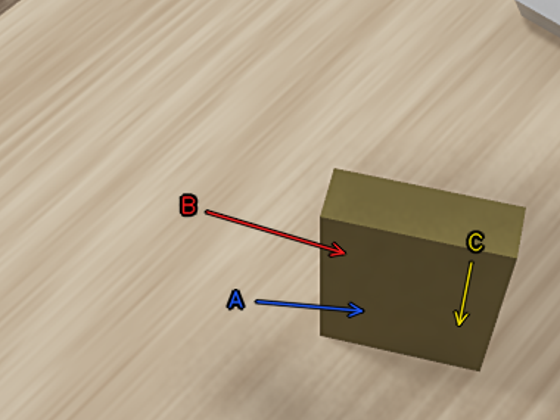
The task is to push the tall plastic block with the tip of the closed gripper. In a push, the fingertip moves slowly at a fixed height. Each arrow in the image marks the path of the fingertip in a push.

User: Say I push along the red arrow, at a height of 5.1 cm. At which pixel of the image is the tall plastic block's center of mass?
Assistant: (412, 278)

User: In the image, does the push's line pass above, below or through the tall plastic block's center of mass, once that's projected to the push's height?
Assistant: Through it

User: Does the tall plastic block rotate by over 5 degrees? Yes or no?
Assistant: No
